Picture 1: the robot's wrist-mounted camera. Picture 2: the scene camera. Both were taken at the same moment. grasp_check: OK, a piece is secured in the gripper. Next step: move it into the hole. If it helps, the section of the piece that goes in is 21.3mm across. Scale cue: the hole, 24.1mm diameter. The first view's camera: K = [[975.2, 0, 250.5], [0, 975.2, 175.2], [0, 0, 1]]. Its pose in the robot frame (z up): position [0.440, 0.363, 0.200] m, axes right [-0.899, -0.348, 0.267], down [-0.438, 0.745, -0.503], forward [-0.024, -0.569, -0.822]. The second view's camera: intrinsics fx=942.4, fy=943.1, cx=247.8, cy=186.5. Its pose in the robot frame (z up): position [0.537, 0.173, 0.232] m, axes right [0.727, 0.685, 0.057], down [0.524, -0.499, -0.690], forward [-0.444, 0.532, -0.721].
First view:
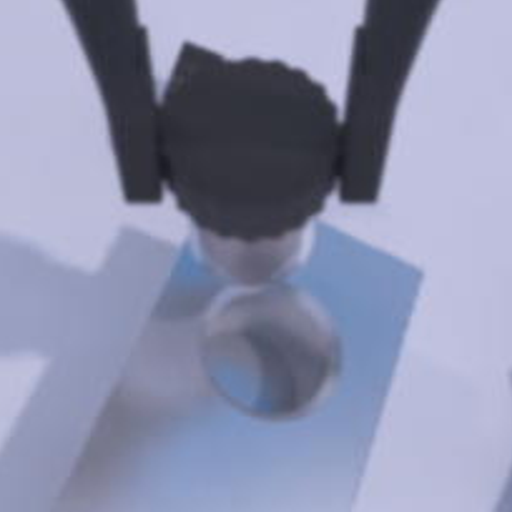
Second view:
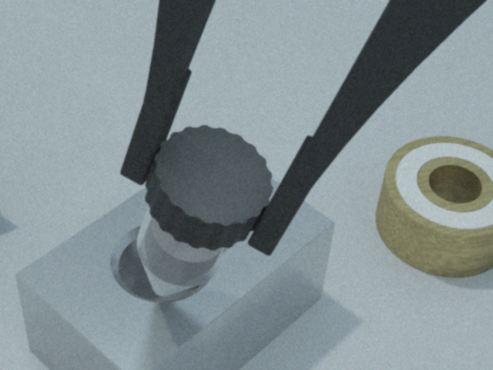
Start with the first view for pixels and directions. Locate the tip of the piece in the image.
(250, 280)

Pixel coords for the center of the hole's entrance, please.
(271, 347)

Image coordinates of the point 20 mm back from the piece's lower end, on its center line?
(250, 228)

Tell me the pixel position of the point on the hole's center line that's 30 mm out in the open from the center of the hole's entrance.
(324, 280)

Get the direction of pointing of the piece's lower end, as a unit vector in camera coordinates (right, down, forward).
[0.00, 0.53, 0.85]

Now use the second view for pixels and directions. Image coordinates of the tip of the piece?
(162, 287)

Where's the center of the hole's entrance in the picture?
(163, 260)

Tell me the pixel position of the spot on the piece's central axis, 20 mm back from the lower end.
(181, 245)

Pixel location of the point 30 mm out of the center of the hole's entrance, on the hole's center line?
(162, 182)

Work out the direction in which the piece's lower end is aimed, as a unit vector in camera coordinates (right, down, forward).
[-0.30, 0.57, 0.76]

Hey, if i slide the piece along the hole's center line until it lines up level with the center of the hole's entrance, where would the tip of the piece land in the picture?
(162, 296)

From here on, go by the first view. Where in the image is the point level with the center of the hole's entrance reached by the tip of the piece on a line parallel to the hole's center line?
(245, 289)

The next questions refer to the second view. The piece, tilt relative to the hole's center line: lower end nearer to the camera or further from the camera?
further

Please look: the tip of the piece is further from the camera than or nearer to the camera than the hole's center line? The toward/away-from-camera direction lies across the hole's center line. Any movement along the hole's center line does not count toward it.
nearer

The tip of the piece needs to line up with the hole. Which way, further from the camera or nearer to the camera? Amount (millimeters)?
12.1 mm further

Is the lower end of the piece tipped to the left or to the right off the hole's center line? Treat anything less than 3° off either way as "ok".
left

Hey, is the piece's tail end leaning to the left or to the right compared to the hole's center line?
right

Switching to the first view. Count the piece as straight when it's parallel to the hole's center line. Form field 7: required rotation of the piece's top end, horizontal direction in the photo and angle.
Right, 16°
